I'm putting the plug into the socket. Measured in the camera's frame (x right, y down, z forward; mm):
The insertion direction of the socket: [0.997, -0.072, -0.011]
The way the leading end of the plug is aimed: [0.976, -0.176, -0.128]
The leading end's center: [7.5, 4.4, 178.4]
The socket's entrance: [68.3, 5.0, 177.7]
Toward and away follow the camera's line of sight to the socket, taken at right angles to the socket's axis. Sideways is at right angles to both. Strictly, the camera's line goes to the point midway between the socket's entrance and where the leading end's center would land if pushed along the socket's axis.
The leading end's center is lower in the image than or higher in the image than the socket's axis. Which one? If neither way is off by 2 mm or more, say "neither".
higher

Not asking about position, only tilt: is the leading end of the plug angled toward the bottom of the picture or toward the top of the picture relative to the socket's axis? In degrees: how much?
up, 6°

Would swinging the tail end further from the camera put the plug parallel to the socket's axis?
no
